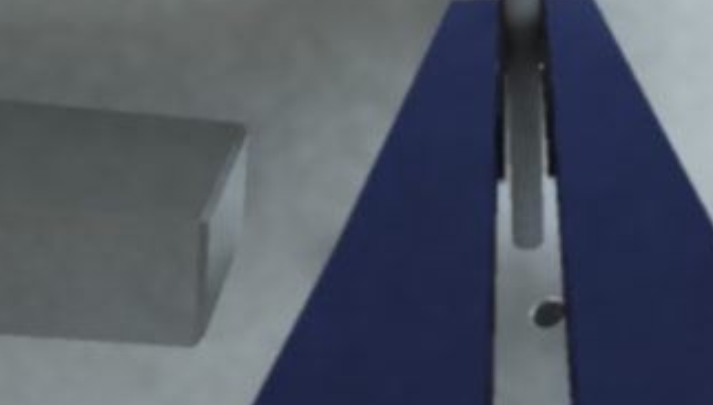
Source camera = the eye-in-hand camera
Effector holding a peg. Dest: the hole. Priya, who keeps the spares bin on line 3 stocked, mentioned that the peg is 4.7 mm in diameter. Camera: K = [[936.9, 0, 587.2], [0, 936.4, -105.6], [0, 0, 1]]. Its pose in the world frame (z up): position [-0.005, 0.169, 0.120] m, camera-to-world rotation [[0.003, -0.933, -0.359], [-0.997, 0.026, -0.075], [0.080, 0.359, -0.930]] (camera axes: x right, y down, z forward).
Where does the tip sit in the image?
(528, 239)
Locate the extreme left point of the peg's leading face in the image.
(512, 242)
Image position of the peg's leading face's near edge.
(531, 249)
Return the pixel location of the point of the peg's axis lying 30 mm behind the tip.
(523, 59)
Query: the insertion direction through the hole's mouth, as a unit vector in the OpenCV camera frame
[0.23, 0.90, 0.37]
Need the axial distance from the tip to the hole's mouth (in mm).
11.7 mm
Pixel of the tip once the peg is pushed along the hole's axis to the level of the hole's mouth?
(547, 298)
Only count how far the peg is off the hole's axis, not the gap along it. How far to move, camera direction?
2.6 mm toward the camera.
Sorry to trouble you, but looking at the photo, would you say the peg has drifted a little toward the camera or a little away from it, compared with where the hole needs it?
away
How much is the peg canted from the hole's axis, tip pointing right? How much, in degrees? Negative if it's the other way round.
-13
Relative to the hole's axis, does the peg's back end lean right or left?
Right
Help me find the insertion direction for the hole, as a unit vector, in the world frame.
[-0.97, -0.23, 0.00]
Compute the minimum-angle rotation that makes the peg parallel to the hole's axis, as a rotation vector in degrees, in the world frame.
[0, -2, 13]
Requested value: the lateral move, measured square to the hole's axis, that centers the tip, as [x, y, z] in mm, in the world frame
[0.0, 0.0, 2.7]
